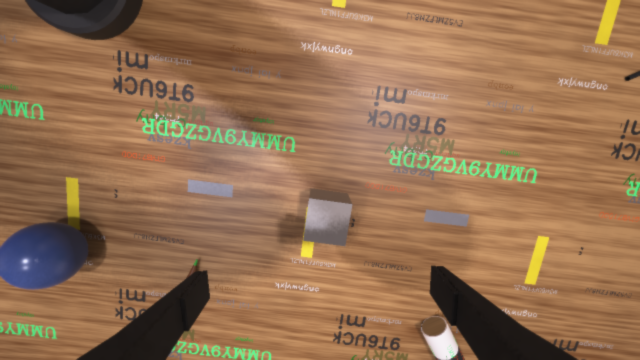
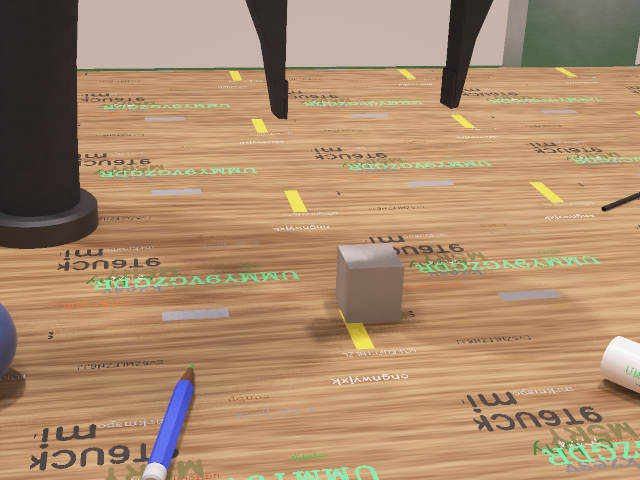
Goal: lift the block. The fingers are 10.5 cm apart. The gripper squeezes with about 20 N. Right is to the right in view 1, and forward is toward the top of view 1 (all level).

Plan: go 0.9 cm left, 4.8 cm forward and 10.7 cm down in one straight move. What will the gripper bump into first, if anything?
Nothing
